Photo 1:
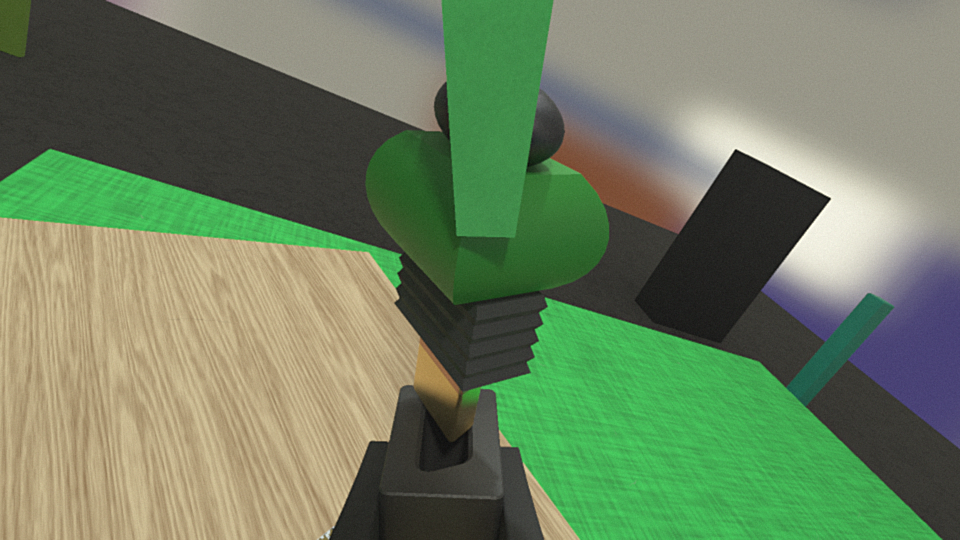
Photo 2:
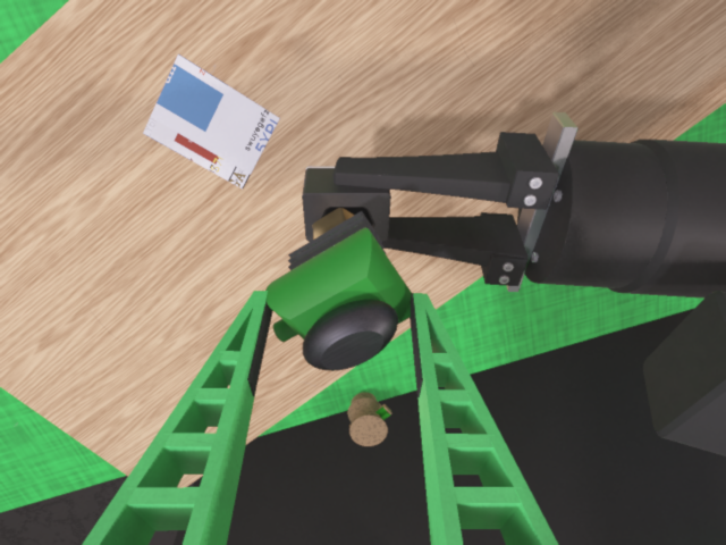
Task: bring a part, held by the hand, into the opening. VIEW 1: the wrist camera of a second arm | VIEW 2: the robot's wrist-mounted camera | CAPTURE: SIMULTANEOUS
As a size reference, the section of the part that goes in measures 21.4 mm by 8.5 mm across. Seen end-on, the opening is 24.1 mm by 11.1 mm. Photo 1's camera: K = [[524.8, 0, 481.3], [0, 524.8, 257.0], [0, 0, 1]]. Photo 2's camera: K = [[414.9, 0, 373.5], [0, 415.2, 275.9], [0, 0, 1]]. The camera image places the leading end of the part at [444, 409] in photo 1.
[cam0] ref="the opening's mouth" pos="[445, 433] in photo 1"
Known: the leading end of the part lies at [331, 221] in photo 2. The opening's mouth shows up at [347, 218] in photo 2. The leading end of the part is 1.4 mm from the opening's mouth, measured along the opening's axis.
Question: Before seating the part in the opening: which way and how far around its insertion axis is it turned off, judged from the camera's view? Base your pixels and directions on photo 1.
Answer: counterclockwise 30.8°
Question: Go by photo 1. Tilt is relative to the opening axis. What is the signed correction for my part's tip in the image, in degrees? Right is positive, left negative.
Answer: 5.1°
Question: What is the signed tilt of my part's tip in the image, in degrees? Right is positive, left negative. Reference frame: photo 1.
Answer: -5.1°
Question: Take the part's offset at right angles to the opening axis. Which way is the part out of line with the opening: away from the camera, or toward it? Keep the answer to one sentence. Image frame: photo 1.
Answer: It is out of line away from the camera.
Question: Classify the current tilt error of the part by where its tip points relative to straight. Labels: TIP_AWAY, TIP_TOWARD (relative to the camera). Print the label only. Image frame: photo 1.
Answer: TIP_AWAY
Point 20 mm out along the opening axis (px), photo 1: [450, 360]
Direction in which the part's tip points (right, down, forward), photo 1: [-0.16, 0.89, 0.43]
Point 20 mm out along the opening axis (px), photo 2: [347, 245]
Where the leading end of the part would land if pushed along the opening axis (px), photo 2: [331, 220]
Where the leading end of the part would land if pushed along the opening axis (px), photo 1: [444, 414]
